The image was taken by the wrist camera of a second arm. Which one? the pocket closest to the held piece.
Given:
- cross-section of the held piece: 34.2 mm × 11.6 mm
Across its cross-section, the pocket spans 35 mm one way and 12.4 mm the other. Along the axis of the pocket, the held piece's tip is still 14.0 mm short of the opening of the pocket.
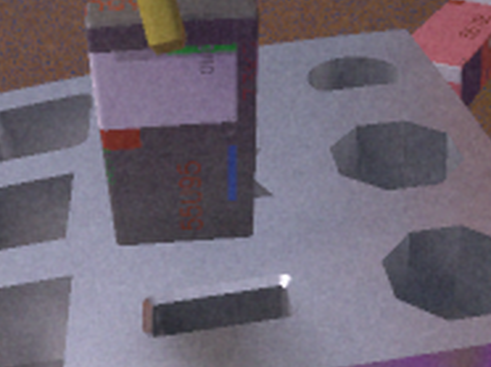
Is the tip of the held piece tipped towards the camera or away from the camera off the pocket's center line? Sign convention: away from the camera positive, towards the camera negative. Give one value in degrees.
9

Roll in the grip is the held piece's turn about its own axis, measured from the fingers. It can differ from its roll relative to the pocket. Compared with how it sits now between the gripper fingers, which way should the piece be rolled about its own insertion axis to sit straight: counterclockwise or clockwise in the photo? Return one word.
clockwise

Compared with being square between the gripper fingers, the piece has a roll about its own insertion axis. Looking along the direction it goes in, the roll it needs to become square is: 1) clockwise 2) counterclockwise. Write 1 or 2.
1

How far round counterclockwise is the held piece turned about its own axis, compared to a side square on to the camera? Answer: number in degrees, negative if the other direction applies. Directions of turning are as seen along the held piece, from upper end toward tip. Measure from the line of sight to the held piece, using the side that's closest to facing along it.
1

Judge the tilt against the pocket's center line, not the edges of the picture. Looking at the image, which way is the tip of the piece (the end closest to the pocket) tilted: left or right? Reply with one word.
left

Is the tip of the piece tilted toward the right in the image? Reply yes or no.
no

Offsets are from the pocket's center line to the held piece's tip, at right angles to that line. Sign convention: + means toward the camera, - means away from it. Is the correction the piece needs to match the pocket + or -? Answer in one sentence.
The correction is +.

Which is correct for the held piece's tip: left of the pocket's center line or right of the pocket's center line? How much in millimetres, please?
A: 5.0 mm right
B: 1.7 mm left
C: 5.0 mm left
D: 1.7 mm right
C

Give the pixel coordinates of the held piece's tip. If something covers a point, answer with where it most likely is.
(184, 227)

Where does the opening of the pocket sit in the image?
(219, 304)

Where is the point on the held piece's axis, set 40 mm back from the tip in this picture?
(176, 96)

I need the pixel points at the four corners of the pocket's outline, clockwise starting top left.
(149, 299), (285, 278), (293, 310), (150, 332)

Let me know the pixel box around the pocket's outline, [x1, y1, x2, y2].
[149, 278, 293, 332]

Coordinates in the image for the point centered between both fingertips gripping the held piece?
(173, 51)

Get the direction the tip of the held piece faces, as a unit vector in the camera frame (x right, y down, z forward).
[0.02, 0.60, 0.80]

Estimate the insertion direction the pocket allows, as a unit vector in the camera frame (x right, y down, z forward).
[0.15, 0.70, 0.70]

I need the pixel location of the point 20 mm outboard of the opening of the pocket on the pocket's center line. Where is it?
(207, 241)

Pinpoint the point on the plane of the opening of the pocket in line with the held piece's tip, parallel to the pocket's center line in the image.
(192, 270)

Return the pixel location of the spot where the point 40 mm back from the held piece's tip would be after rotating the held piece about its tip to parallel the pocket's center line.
(155, 85)

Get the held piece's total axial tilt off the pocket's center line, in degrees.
11°
